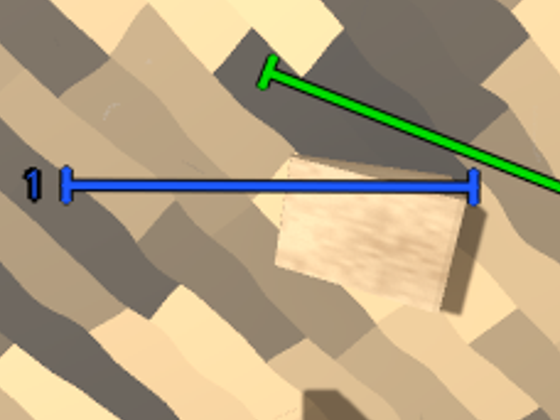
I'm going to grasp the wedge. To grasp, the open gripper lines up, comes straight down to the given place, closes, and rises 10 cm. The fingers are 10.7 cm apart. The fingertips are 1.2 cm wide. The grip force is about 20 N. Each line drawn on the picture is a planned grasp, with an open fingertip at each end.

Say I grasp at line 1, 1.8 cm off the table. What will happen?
It slips out of the fingers as they lift.
